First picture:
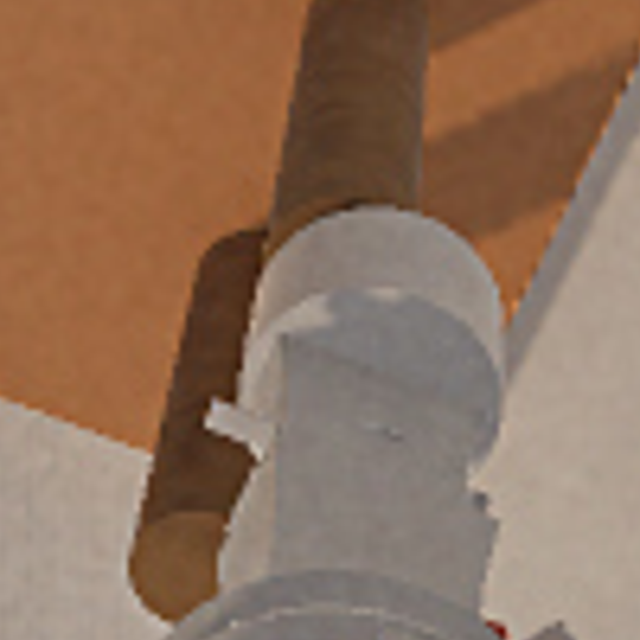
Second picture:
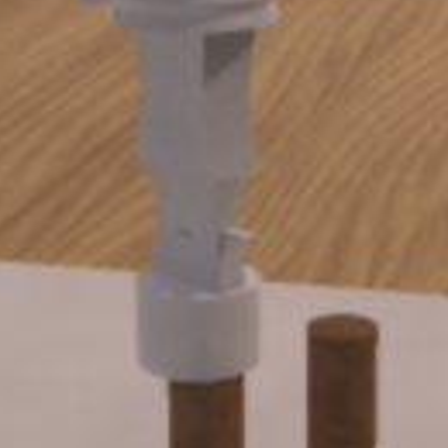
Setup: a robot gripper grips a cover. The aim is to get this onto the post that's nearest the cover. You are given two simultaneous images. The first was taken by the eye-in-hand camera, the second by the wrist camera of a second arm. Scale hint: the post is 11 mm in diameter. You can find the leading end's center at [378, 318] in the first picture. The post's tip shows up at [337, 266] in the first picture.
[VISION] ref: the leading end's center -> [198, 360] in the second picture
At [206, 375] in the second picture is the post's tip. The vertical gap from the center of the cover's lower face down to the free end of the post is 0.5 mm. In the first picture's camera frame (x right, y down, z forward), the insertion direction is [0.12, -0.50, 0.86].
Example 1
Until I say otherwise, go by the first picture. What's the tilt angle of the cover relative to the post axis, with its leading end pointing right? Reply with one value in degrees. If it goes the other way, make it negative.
0.0
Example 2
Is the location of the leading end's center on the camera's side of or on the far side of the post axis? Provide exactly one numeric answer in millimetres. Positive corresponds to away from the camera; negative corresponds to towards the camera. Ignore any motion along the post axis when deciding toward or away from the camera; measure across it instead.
3.5
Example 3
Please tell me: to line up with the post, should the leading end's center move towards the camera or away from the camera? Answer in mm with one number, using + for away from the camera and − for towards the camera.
-3.5
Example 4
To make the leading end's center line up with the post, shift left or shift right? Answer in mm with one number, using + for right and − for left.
-3.2
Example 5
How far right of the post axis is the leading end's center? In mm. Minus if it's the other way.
3.2
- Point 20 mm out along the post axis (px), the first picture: [320, 405]
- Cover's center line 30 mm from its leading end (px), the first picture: [357, 546]
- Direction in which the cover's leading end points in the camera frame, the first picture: [0.12, -0.50, 0.86]
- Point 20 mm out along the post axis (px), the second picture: [204, 242]
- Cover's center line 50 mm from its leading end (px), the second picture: [193, 18]
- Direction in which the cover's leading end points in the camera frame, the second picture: [-0.01, 0.93, 0.36]
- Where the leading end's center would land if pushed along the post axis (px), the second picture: [198, 363]
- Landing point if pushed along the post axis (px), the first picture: [378, 315]
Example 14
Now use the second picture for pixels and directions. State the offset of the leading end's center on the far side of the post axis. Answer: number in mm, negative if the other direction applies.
4.7
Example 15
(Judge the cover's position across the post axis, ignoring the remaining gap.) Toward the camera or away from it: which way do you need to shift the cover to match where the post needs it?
Toward
